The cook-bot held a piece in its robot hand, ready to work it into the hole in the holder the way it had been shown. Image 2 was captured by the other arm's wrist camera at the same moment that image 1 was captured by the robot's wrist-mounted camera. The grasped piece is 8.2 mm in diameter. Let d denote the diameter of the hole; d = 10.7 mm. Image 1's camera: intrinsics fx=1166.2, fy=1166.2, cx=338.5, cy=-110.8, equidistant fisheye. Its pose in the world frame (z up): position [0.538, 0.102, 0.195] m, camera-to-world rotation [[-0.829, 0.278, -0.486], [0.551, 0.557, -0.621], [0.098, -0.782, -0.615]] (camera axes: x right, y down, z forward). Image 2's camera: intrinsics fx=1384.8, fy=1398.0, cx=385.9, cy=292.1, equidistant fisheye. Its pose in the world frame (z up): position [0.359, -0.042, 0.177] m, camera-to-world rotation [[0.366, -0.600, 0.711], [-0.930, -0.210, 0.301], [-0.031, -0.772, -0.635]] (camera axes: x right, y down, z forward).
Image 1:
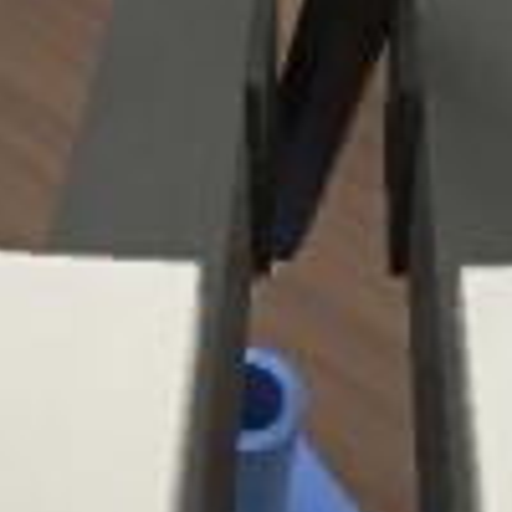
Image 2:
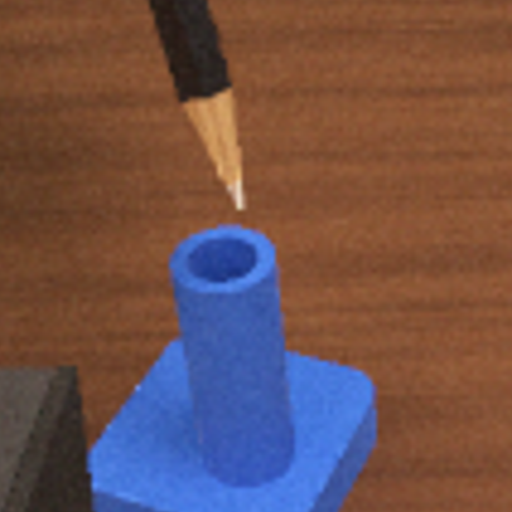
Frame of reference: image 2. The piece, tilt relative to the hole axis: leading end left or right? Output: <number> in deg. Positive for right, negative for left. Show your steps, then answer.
Leading end at x=241, y=208
20 mm back along its center line: x=202, y=78
If it were straight, that would be at x=227, y=82
The difference has a component of 24.3 px left
At about 7.72 px/mm, that's 24.3 / 7.72 = 3.1 mm
Its tail end leans asin(3.1 / 20) = 9° that way, so its leading end points right
Final answer: +9

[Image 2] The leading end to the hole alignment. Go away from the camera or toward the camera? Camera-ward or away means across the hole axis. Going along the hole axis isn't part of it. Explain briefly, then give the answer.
Image 2: leading end at x=241, y=208, hole at x=222, y=259
Image 1: leading end at x=253, y=291, hole at x=245, y=397
Let g be the gap along the axis, d the offset away from image 2's camera, and s the offset to the right in image 2
s ≈ 3.5 mm
In image 2 it looks 6.5 mm out along the axis: 0.79 g + 0.61 d - 0.01 s = 6.5
In image 1 it looks 13.8 mm out along the axis: 0.45 g - 0.81 d + 0.37 s = 13.8
Solving: g = 14.1 mm, d = -7.6 mm
Final answer: away

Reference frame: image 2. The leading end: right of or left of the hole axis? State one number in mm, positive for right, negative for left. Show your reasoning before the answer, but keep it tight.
Leading end at x=241, y=208, hole at x=222, y=259
Gap along the axis ≈ 14.0 mm
Pushed straight in, it lands at x=250, y=288
Its miss has a component of 24.3 px right
Scale that way ≈ 6.88 px/mm
Offset = 24.3 / 6.88 = 3.5 mm
Final answer: +3.5

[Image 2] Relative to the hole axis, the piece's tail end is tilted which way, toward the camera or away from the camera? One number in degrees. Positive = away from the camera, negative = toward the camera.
+7
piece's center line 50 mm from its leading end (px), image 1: x=321, y=92
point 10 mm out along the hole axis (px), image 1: x=248, y=362
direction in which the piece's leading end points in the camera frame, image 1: [-0.19, 0.65, 0.73]
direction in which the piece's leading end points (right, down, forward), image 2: [0.20, 0.81, 0.55]
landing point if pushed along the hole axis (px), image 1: x=248, y=344
